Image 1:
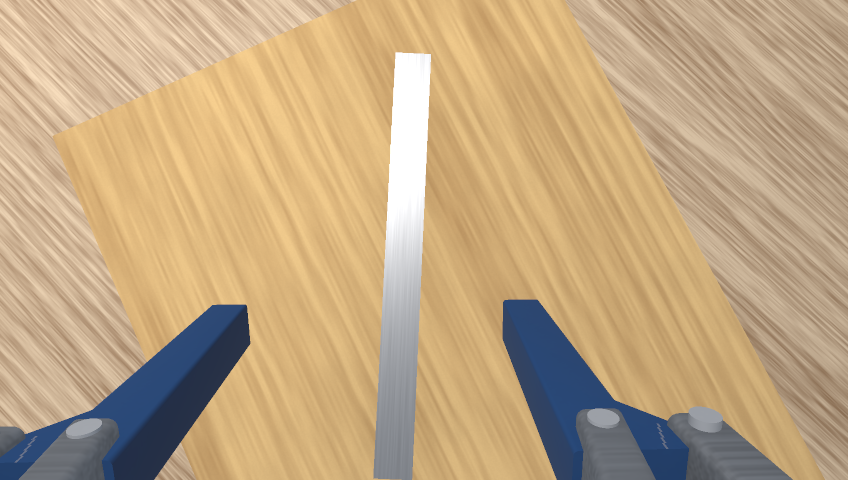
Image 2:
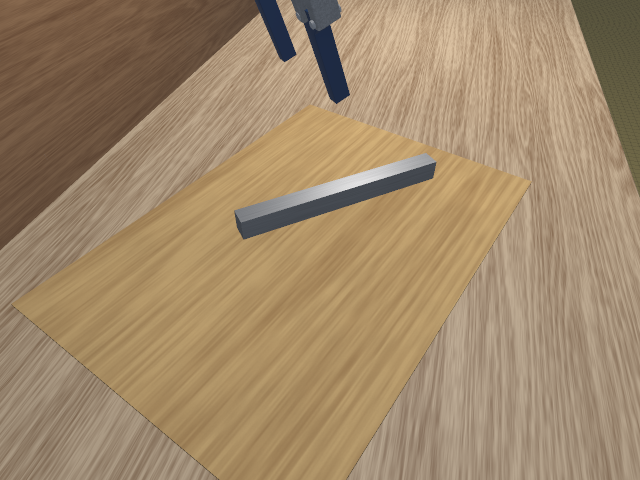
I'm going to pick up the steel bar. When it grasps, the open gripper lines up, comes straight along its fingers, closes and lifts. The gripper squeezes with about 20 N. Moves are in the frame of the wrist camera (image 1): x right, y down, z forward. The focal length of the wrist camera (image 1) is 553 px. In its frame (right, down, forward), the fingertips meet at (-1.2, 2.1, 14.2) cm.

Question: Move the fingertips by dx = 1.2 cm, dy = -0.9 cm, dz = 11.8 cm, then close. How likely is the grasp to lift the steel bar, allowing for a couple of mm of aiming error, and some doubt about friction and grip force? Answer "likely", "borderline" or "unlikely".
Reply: likely

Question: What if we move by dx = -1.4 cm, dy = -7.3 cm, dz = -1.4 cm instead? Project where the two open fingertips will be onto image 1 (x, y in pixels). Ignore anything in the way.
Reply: (167, 18) and (450, 15)
